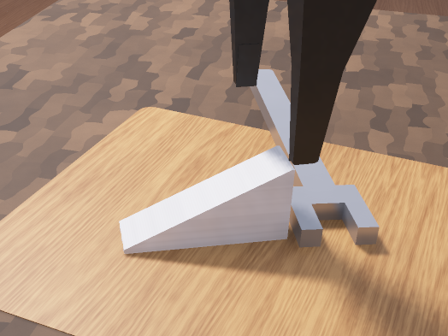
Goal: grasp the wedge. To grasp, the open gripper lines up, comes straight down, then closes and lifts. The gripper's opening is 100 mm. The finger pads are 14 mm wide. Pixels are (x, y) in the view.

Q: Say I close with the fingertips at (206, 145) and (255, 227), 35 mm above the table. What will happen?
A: It's held firmly, and lifts cleanly.
